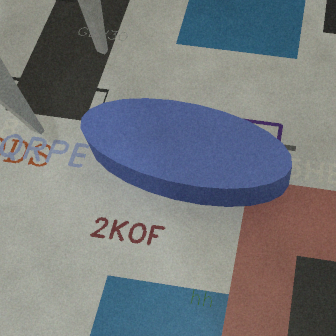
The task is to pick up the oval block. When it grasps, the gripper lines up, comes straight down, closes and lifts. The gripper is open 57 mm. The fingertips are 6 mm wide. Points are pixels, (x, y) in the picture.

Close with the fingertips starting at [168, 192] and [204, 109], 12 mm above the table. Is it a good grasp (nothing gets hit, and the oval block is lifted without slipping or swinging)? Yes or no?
Yes
